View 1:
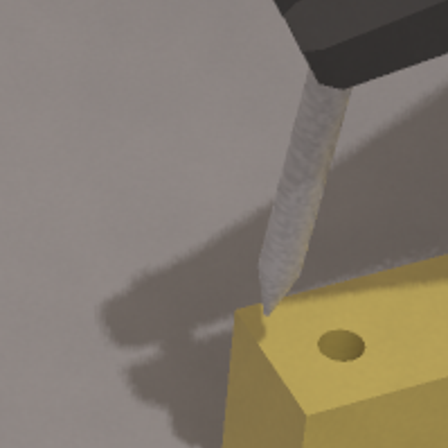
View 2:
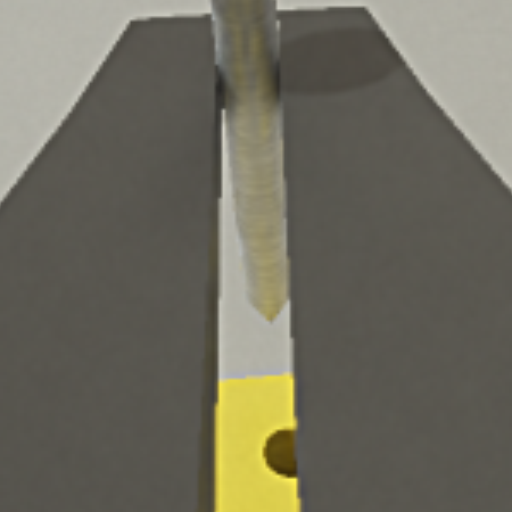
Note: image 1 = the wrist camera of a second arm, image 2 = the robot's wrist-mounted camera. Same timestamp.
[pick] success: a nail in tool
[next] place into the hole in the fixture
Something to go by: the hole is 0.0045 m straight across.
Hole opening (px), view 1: (341,345)
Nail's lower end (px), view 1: (266,314)
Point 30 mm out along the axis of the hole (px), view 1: (378,82)
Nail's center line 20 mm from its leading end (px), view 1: (312,144)
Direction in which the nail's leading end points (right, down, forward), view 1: [-0.09, 0.66, 0.75]
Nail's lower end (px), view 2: (270,318)
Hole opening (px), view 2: (289,452)
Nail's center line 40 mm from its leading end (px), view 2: (247,57)
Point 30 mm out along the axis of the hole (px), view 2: (311,267)
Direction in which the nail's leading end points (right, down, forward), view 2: [0.10, 0.51, 0.85]
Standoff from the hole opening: 7.3 mm
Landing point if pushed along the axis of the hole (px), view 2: (267,360)
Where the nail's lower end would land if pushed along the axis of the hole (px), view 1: (260,373)
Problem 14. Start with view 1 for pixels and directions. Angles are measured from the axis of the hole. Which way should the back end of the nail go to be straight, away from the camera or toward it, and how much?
Away from the camera, 2 degrees.
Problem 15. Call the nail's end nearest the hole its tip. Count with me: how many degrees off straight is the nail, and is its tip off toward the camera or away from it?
2 degrees, away from the camera.
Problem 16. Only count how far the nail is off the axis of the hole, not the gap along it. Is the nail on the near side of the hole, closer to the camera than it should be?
Yes
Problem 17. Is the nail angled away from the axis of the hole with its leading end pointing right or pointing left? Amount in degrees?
Left, 7 degrees
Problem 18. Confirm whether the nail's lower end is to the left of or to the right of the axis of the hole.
Left
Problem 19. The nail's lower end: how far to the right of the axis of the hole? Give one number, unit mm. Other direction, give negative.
-7.1
